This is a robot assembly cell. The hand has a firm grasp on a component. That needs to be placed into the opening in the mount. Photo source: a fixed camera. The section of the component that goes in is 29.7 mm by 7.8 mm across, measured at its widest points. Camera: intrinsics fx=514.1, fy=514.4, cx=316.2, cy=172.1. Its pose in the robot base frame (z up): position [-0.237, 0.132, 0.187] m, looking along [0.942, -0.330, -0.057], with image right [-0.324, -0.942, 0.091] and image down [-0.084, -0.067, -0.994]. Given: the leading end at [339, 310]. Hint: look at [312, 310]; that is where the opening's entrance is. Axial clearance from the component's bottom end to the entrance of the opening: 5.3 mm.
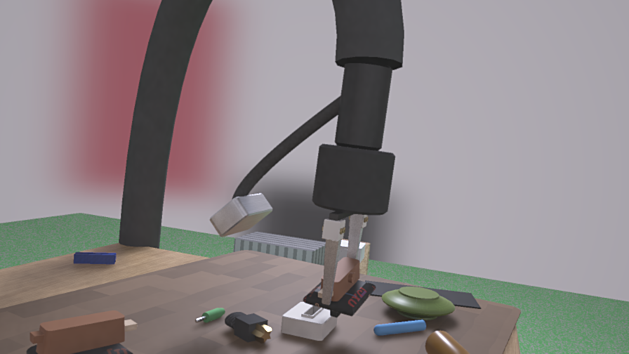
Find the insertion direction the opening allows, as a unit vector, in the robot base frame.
[0.00, 0.00, -1.00]

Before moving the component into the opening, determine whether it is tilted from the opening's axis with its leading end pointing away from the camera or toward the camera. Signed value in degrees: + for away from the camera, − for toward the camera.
12

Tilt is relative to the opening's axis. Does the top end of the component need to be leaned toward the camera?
No

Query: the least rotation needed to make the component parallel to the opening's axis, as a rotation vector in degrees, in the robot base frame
[8, 10, 0]

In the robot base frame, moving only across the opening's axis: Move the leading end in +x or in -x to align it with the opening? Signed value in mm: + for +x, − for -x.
17.2

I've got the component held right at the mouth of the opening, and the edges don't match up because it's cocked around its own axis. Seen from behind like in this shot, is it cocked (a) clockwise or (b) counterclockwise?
a

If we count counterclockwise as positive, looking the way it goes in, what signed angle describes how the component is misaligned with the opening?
-7°

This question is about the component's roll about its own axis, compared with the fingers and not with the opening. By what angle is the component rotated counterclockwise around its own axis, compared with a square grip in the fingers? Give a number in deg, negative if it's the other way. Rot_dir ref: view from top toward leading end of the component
-7

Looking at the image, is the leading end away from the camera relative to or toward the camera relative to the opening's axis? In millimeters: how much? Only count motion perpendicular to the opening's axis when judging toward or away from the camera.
Unclear from this view: somewhere between 11.0 mm toward and 3.0 mm away. I'd look again from closer, or from another side.

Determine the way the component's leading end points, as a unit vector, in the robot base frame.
[0.17, -0.13, -0.98]

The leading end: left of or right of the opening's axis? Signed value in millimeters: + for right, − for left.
26.8

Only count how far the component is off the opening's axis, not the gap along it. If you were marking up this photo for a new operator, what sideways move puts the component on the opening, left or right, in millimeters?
Left, 26.8 mm

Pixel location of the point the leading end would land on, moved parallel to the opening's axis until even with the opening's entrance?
[339, 315]

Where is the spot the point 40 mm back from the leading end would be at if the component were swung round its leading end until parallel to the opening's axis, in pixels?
[343, 270]
